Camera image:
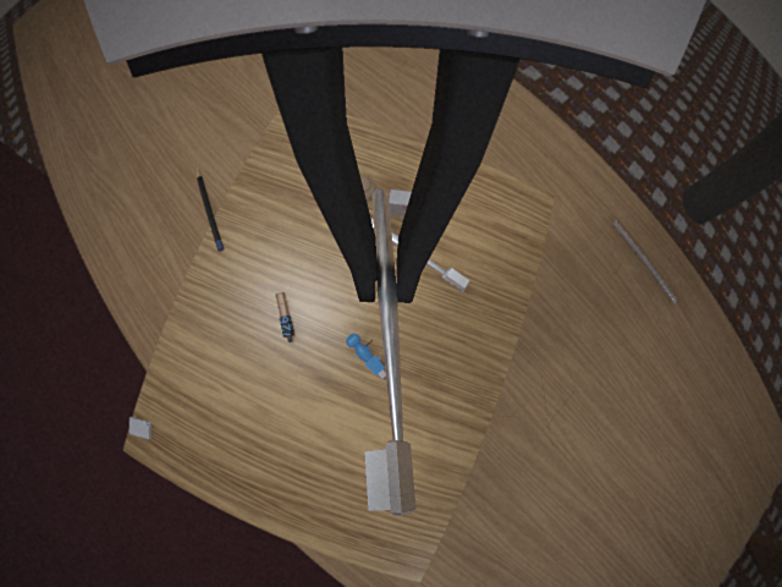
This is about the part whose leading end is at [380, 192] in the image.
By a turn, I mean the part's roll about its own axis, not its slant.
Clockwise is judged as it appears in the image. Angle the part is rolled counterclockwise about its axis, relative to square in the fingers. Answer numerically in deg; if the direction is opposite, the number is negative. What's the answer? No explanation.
30

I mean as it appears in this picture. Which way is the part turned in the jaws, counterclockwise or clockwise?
counterclockwise

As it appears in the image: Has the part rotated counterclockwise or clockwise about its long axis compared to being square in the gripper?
counterclockwise

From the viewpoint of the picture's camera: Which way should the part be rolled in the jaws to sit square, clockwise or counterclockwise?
clockwise

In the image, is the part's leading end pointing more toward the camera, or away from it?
away
